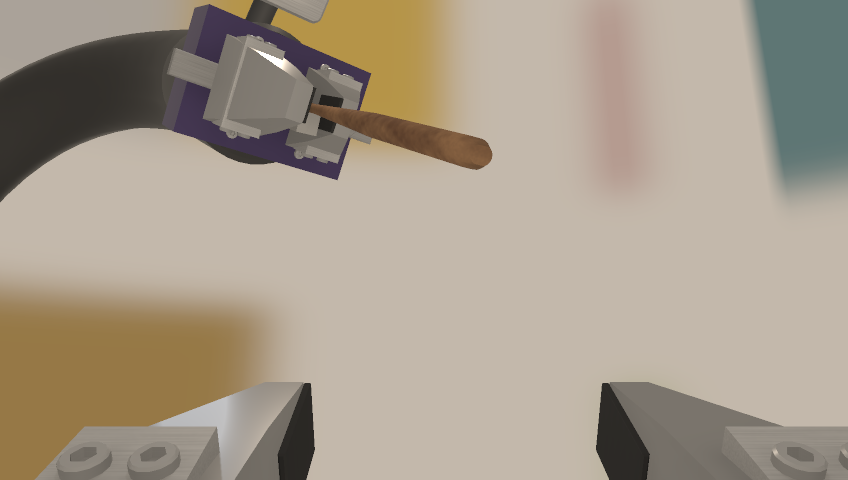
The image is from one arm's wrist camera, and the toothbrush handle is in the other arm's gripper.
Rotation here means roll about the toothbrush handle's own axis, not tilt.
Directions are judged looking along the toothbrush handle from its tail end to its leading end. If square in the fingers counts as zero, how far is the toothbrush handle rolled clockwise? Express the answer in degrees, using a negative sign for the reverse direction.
5

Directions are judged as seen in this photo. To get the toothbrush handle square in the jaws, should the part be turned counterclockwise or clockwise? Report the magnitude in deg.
Clockwise, 5°
